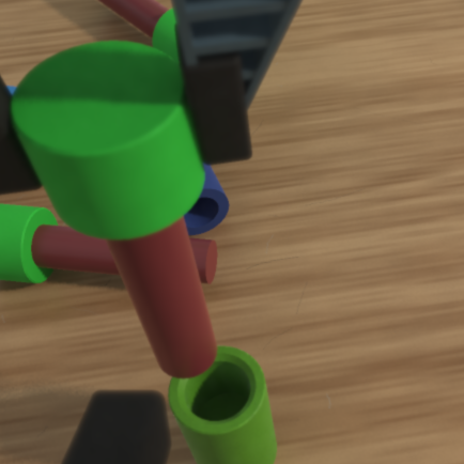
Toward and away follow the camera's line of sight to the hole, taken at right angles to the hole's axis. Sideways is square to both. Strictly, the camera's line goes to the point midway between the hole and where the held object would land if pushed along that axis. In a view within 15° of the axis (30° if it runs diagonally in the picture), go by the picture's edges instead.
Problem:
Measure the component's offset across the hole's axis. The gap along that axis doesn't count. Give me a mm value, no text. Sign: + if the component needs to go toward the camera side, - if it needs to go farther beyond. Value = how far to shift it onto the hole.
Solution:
9.0
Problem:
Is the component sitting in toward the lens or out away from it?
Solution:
out
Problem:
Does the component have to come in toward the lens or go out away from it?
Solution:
in
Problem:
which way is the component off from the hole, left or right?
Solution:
left
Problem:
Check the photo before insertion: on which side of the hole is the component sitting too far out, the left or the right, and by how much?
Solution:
The left, 4.1 mm
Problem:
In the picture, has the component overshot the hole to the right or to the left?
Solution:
It has overshot to the left.
